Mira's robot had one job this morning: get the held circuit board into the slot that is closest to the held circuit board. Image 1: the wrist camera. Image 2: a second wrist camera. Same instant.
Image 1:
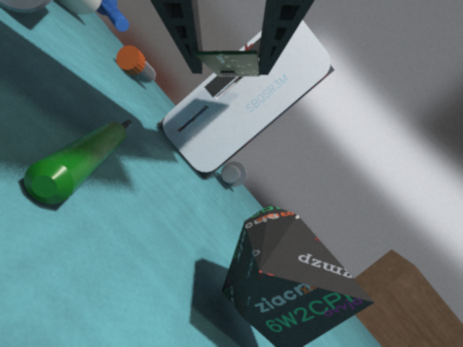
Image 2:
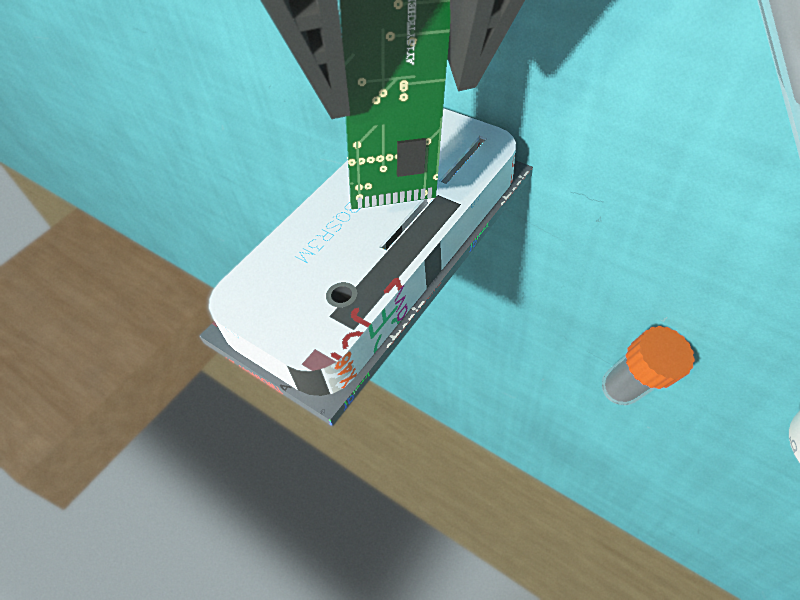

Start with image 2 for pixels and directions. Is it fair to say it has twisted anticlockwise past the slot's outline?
No
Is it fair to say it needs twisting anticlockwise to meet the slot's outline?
Yes
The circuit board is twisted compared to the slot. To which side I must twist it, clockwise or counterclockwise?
Counterclockwise
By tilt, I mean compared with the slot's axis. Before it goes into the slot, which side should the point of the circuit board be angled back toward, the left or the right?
It should be angled back toward the right.
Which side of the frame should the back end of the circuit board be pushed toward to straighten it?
Left
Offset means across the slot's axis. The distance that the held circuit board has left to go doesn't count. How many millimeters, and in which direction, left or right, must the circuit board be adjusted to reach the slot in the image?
3.4 mm, right
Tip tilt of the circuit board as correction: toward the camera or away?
As correction, the tip should be tilted 4° away from the camera.
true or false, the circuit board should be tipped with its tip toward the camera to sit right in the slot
false
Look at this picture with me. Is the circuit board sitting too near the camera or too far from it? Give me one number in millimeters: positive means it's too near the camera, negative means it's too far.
+4.0 mm
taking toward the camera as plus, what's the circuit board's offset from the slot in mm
+4.0 mm
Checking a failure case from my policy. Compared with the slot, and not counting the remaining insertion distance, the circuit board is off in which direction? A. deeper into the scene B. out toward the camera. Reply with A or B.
B
